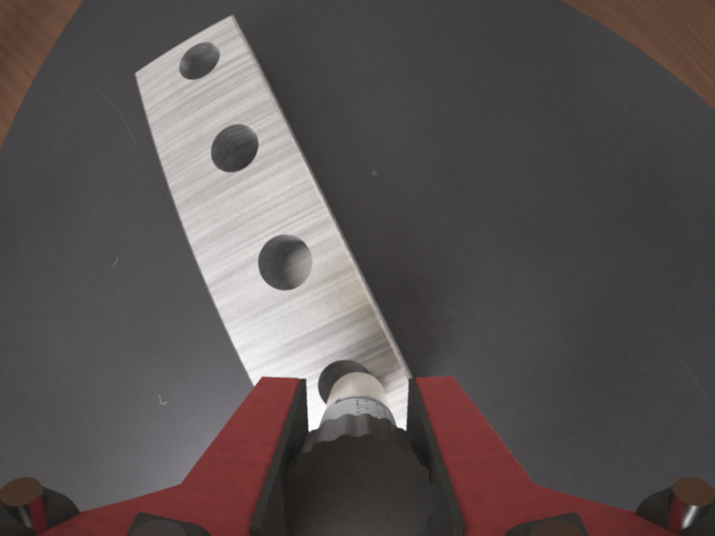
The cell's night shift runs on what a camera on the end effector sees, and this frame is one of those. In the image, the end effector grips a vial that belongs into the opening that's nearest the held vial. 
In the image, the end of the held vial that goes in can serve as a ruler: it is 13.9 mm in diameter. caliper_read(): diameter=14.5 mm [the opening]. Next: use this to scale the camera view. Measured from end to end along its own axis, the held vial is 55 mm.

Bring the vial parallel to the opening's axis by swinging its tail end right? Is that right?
no
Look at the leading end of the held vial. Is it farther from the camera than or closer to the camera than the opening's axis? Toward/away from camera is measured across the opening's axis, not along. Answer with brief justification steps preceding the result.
Tip at (357, 398), opening at (345, 386)
Gap along the axis ≈ 2.9 mm
Pushed straight in, it lands at (358, 395)
Its miss has a component of 5.3 px farther from the camera
Scale that way ≈ 3.67 px/mm
Offset = 5.3 / 3.67 = 1.4 mm
Answer: farther
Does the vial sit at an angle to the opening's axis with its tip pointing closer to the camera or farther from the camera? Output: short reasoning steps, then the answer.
If it were straight, the vial would be seen about 18° from end-on
It's seen about 13° from end-on
Its tail end leans 18 - 13 = 5° closer to the camera, so its tip points farther from the camera
Answer: farther
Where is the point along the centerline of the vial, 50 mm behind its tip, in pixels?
(357, 484)
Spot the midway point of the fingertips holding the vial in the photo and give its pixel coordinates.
(357, 435)
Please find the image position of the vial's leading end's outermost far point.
(352, 421)
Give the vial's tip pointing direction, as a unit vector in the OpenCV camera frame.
[0.00, 0.12, 0.99]
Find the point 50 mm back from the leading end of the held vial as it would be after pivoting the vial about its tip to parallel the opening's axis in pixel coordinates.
(337, 510)
